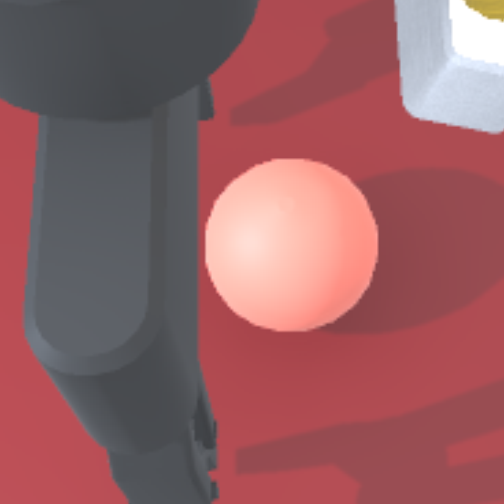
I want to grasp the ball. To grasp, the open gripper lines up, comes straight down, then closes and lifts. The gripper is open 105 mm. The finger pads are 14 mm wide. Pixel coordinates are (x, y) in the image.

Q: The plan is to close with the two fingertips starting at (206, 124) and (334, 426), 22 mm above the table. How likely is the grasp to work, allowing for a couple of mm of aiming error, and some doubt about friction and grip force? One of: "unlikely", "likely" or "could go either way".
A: likely
